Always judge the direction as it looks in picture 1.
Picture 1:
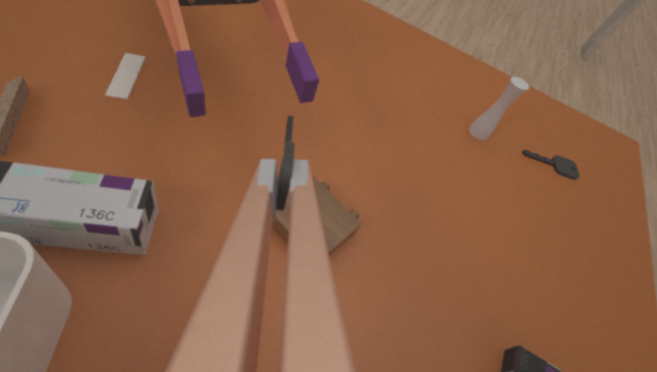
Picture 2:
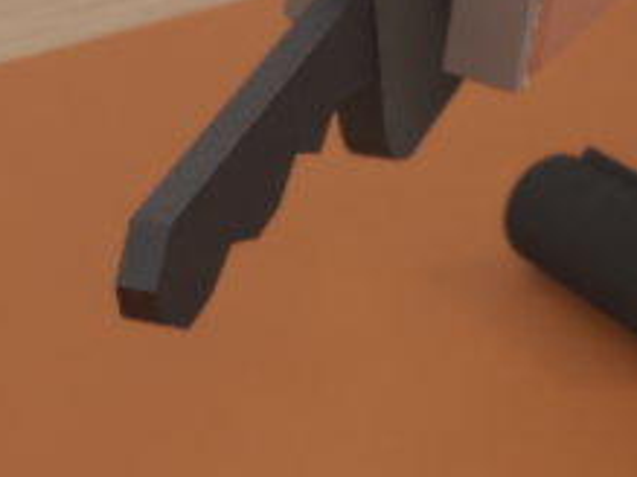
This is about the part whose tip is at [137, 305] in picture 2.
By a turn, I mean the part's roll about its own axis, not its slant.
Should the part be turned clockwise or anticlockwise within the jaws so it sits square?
Anticlockwise
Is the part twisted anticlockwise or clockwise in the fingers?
Clockwise
